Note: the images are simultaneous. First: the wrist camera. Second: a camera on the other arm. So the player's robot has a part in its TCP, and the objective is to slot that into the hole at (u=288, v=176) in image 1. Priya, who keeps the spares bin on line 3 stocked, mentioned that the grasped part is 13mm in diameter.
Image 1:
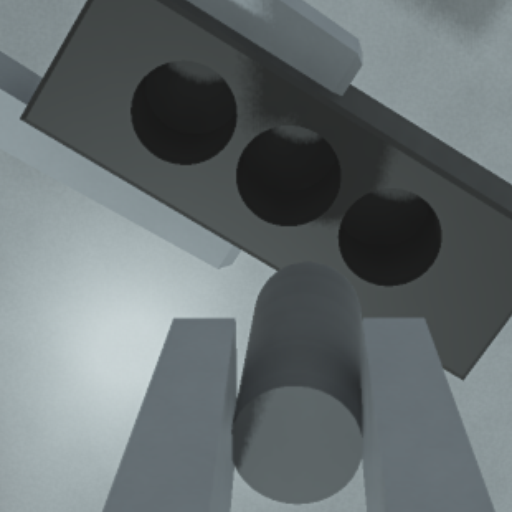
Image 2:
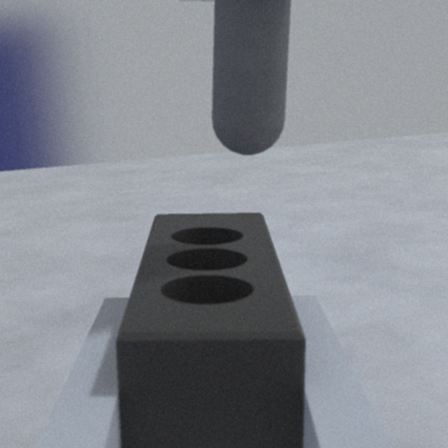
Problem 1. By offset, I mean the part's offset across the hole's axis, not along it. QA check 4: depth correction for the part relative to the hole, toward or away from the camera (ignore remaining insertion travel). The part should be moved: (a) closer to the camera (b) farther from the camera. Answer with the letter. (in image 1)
a

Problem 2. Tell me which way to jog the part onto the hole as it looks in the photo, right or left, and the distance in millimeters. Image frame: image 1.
Left, 2.8 millimeters

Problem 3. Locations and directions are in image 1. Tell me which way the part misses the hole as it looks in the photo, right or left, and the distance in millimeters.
Right, 2.8 millimeters

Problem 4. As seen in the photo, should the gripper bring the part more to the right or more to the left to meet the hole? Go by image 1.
It should bring it more to the left.

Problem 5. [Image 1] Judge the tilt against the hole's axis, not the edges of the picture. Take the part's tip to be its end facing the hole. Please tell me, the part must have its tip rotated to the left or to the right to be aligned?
To the left.

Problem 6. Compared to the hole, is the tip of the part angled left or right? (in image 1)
Right.
